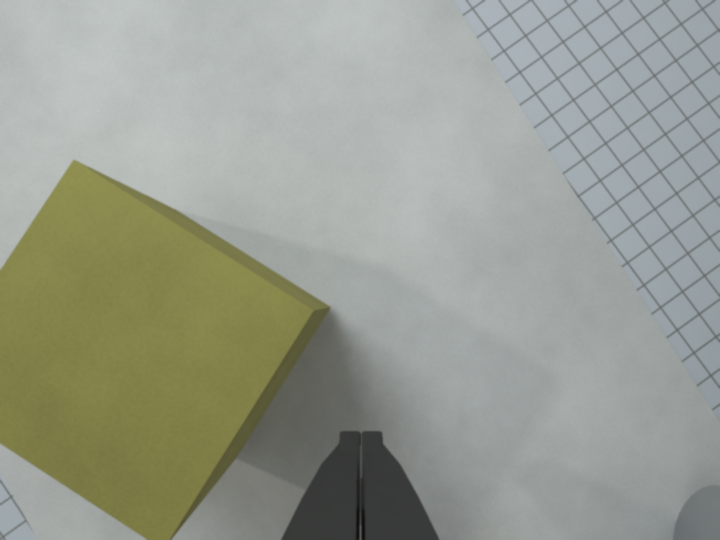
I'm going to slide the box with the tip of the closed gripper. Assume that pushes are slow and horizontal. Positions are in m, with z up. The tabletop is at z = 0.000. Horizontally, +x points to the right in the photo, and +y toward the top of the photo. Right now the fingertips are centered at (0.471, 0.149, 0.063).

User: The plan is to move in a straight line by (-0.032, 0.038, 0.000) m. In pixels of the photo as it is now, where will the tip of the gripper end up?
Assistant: (255, 320)

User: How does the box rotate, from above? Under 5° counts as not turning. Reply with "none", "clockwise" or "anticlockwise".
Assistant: anticlockwise
